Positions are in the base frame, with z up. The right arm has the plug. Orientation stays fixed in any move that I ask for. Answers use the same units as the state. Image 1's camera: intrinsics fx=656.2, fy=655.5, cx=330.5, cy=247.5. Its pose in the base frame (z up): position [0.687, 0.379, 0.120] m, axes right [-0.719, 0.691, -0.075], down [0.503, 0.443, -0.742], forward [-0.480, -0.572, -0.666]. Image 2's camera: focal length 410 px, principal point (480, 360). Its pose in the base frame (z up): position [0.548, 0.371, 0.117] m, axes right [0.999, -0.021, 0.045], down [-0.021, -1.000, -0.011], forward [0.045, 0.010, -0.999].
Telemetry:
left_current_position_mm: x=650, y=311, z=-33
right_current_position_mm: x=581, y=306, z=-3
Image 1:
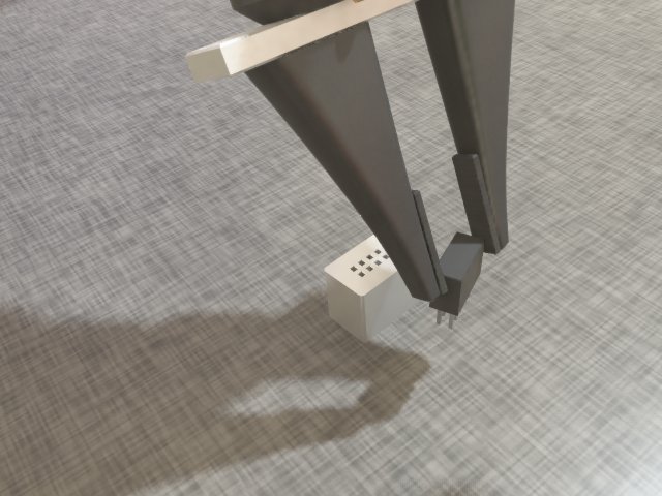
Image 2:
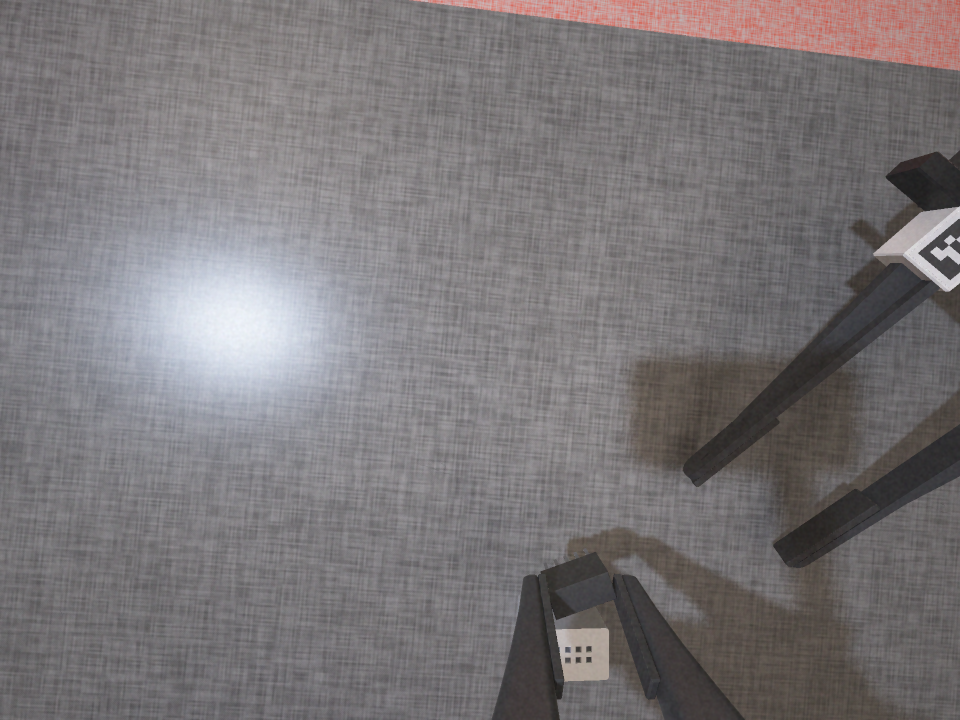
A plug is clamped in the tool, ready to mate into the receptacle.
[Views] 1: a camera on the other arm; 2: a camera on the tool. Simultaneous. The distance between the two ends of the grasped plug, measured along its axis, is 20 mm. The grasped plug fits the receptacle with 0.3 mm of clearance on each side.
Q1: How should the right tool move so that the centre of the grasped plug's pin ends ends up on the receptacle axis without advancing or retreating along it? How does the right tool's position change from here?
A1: x=0, y=-31, z=0
